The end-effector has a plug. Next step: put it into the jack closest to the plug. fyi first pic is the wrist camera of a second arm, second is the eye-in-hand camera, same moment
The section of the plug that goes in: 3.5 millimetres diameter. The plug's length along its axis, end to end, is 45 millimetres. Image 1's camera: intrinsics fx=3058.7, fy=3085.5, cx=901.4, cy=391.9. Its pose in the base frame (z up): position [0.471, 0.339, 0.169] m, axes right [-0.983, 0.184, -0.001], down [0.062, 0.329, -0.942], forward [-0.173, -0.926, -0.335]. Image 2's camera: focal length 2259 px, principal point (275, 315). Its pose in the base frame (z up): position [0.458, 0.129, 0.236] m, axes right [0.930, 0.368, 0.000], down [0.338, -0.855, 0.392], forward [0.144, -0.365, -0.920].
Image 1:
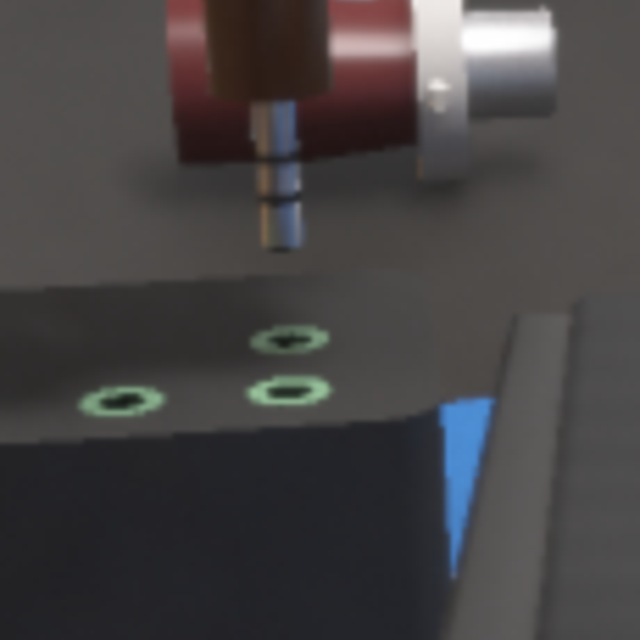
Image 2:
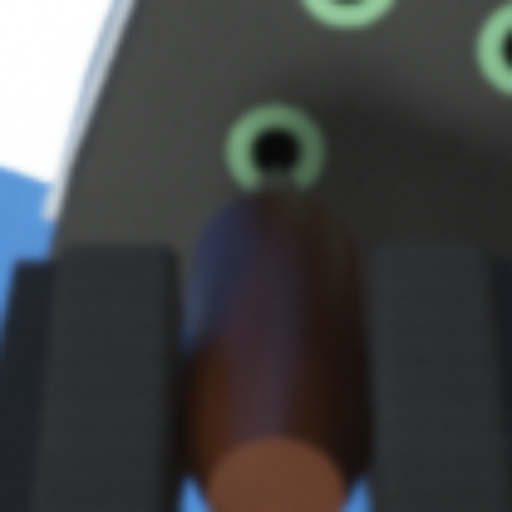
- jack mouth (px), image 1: (289, 340)
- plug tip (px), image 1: (283, 247)
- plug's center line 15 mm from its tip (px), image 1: (271, 76)
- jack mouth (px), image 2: (275, 151)
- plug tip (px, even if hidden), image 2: (275, 191)
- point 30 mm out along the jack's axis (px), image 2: (275, 317)
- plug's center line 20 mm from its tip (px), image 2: (275, 306)
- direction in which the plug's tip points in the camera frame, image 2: [0.00, -0.39, 0.92]
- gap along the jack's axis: 8.4 mm
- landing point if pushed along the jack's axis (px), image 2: (275, 151)
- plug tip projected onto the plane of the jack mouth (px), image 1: (289, 340)
